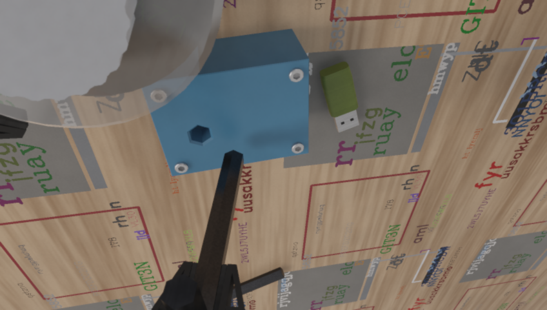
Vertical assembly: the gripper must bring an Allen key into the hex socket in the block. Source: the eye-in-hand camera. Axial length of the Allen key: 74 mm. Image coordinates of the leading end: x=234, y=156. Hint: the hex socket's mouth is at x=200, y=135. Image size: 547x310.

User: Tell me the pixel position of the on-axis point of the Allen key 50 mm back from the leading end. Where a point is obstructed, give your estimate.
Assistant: x=211, y=265

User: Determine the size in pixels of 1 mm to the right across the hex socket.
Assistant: 2.4

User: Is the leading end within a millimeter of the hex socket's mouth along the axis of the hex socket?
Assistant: no

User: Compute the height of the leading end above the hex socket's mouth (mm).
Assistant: 9 mm

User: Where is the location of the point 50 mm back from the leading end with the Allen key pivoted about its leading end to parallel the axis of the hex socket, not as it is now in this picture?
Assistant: x=251, y=258

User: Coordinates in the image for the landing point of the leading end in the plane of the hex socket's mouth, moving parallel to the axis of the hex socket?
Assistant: x=232, y=143

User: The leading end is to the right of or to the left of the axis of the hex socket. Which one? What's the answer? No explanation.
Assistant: right

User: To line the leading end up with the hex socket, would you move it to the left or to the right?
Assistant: left

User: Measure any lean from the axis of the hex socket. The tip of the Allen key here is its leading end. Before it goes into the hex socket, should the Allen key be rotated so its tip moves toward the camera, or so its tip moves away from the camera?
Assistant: It should be rotated so its tip moves away from the camera.

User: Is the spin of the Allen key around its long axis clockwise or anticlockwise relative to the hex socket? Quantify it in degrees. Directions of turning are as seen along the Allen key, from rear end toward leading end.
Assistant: clockwise, 2°

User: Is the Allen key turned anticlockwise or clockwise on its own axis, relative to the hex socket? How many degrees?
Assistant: clockwise, 2°

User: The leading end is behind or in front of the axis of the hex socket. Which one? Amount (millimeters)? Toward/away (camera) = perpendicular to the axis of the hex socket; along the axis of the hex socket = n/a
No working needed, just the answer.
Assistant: behind, 6 mm

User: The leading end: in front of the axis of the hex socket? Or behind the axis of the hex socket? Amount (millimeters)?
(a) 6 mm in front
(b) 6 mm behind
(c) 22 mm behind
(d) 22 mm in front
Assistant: b

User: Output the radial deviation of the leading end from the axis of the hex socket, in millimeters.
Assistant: 15 mm

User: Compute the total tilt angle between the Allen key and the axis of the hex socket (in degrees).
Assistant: 15°
